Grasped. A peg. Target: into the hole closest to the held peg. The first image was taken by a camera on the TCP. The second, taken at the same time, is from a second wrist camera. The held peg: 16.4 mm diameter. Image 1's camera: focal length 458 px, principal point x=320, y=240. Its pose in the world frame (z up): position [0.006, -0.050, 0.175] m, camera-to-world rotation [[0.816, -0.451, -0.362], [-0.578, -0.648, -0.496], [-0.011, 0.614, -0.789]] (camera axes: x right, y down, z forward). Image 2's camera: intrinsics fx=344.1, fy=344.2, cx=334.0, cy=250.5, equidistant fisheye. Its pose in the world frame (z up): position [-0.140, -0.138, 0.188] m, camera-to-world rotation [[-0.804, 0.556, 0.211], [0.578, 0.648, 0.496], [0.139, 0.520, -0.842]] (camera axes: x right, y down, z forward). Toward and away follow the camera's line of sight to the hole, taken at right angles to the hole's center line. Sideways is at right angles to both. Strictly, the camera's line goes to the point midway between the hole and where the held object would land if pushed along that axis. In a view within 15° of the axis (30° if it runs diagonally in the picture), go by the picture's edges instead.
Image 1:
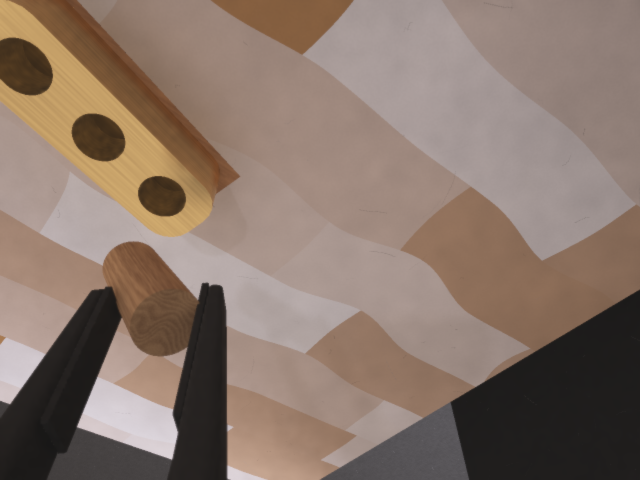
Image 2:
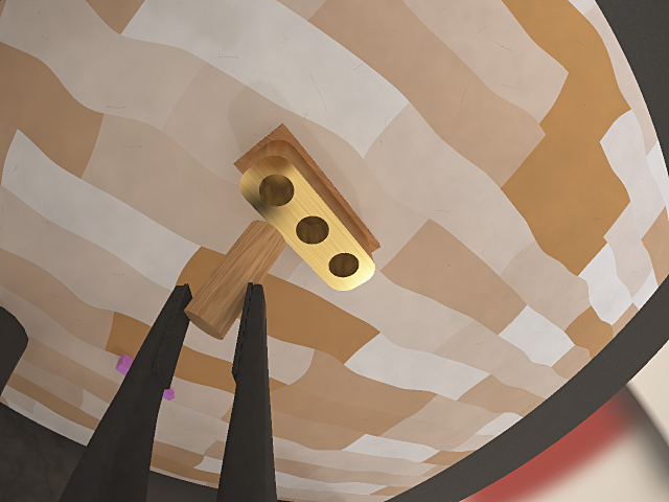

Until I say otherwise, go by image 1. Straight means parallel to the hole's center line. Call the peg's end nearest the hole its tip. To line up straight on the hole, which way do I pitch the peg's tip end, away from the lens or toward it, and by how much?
Toward the lens, 29°
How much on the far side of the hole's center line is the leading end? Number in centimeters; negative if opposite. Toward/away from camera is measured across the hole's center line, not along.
0.0
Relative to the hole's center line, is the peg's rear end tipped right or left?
right
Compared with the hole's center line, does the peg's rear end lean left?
no
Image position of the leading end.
x=132, y=267
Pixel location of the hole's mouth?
x=162, y=196
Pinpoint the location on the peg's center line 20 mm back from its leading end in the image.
x=146, y=289
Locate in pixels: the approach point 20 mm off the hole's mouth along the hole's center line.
x=149, y=225
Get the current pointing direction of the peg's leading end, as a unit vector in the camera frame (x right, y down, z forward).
[-0.52, -0.24, 0.82]
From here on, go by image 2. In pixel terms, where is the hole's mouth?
x=276, y=190
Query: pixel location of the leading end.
x=267, y=235
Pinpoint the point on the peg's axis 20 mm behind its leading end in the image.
x=239, y=274
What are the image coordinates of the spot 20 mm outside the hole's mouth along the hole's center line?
x=272, y=209
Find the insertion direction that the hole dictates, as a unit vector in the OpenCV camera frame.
[-0.06, -0.57, 0.82]
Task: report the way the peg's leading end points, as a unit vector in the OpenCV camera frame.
[0.42, -0.71, 0.56]
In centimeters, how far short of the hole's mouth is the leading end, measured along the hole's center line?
4.3 cm
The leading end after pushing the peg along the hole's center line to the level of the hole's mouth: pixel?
x=276, y=189
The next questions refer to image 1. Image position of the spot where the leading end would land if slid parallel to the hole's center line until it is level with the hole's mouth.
x=162, y=197
